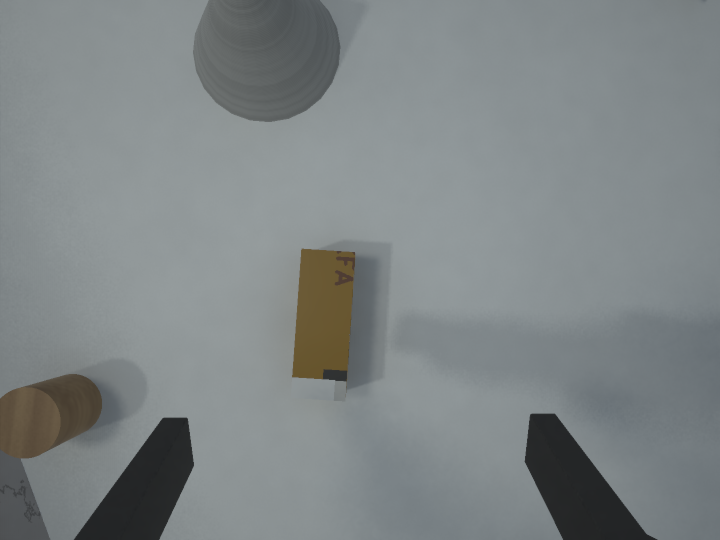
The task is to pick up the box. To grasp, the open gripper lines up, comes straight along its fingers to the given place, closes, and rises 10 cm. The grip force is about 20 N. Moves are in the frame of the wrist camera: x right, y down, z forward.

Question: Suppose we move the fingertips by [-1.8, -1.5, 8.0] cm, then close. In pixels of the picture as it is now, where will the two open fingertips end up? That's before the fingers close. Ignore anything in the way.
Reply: [215, 343] and [423, 340]

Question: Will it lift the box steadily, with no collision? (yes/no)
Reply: yes
